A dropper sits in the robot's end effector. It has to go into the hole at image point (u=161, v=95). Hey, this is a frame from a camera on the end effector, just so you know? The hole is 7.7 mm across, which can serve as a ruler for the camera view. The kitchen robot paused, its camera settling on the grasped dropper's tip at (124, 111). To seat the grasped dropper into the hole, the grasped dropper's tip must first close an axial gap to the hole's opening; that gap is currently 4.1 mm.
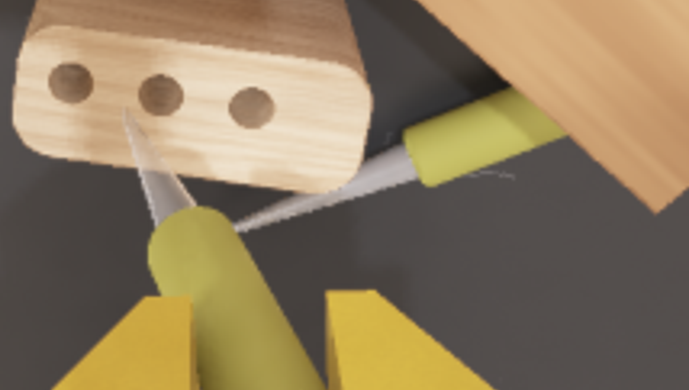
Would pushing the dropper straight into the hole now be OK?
No. Tilt the dropper's back end 15 deg to the left and 5 deg away from the viewer, pivoting on its tip. Shift the dropper 5.7 mm to the right and 1.4 mm toward the viewer. Then slide it straight in.
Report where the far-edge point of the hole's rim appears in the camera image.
(159, 116)
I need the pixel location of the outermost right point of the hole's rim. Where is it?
(184, 98)
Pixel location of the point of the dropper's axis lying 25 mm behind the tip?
(160, 183)
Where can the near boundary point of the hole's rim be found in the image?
(163, 74)
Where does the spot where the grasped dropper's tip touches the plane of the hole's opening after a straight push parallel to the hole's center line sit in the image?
(126, 99)
